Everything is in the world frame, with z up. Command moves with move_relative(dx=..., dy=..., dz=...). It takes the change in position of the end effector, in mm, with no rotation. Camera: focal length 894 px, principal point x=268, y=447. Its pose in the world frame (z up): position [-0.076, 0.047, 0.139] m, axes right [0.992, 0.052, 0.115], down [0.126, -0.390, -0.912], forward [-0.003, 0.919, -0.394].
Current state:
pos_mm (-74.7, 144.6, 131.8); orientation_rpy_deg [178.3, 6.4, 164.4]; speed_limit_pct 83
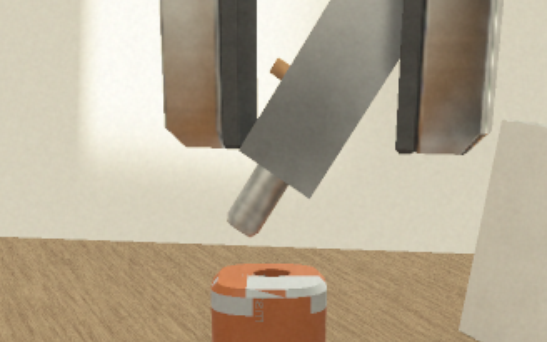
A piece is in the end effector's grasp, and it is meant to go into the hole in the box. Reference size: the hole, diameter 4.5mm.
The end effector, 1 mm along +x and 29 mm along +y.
move_relative(dx=1.0, dy=29.0, dz=0.0)

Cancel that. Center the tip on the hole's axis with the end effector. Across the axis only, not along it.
move_relative(dx=3.0, dy=10.4, dz=0.3)
